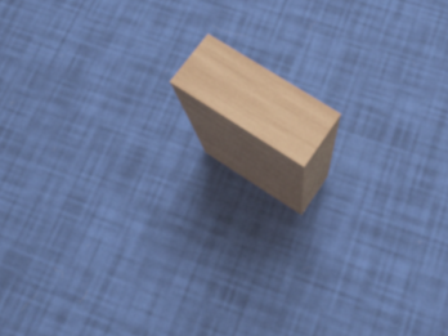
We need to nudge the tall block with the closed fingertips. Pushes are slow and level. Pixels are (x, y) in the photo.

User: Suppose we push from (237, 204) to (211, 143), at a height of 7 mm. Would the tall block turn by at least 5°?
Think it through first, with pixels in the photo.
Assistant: In the photo, it goes mostly up.
The center of mass is at (260, 136). Projected to the push's height, it's at (265, 159).
The push's line passes left of the center of mass.
Pushing up, left of the center of mass, turns it clockwise.
Answer: Yes
